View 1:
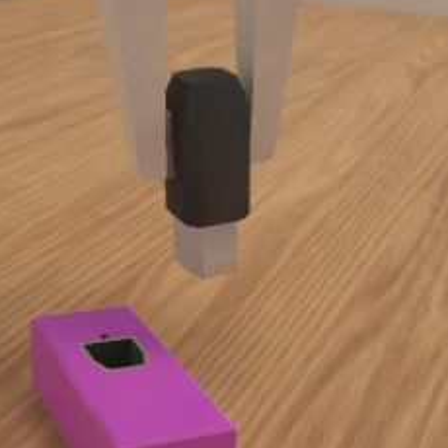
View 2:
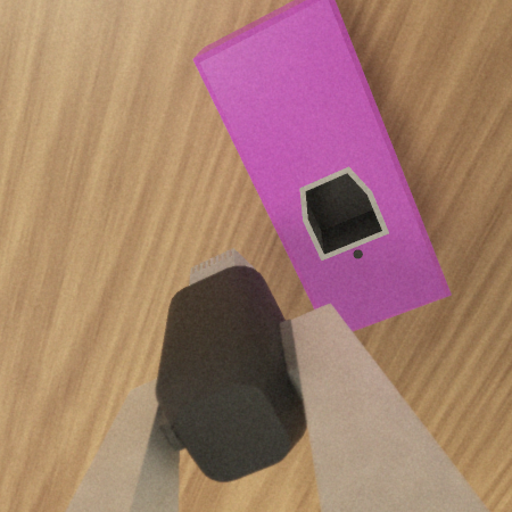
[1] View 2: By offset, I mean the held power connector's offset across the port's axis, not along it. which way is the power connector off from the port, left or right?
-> left
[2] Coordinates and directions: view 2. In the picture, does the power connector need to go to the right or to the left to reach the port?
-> It needs to go to the right.
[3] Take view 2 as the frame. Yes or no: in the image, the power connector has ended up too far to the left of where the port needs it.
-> Yes
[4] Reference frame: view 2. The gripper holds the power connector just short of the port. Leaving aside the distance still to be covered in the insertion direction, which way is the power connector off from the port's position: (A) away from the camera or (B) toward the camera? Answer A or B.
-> A
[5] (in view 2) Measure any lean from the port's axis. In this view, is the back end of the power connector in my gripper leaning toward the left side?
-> No
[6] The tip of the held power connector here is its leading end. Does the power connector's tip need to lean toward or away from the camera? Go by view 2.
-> It needs to lean toward the camera.
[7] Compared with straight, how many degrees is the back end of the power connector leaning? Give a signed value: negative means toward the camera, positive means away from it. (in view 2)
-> -2.4°
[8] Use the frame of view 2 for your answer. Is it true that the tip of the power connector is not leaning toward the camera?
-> Yes
